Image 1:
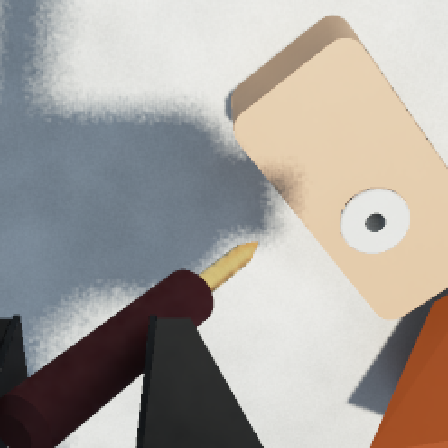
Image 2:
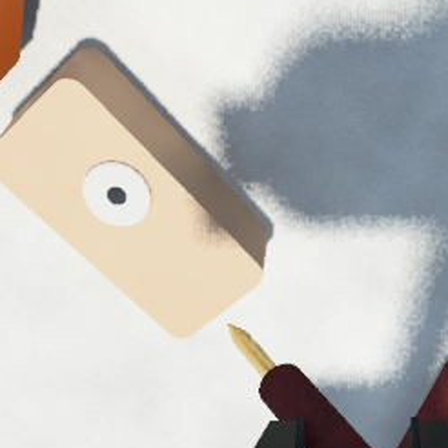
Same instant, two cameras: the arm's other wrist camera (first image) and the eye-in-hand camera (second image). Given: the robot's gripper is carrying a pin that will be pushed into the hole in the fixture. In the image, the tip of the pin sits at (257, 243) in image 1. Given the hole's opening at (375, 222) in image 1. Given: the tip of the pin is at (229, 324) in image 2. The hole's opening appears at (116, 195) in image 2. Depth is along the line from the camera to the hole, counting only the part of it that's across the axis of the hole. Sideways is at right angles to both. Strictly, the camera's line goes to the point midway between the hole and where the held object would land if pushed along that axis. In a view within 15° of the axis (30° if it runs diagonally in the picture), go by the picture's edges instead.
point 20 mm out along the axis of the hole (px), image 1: (389, 259)
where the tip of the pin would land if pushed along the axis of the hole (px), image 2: (244, 243)
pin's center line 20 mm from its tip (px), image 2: (268, 369)

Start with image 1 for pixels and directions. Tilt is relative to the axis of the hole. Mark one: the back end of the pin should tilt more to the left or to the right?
right

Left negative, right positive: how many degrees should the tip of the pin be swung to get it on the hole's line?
-29°

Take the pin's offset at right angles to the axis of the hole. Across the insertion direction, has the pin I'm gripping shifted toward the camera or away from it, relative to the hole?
It has shifted toward the camera.

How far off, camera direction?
21.6 mm too close to the camera.
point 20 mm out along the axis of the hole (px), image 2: (99, 233)
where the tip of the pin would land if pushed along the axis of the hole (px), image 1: (249, 171)

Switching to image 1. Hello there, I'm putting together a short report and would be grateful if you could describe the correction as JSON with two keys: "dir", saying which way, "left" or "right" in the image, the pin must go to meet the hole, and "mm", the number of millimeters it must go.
{"dir": "right", "mm": 25.9}

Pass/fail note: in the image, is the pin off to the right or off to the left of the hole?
Off to the left

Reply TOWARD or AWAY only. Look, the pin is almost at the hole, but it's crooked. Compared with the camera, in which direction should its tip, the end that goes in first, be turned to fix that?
TOWARD
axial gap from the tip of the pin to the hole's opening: 38.9 mm

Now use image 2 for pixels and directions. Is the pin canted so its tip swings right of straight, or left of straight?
Left
